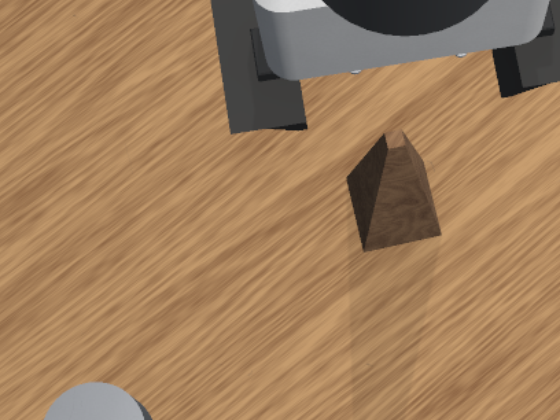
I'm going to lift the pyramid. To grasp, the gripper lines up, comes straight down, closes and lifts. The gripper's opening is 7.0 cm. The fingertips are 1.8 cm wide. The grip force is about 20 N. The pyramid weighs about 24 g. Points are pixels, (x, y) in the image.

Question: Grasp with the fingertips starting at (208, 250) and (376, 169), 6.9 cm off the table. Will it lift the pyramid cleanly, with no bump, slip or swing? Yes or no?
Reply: No
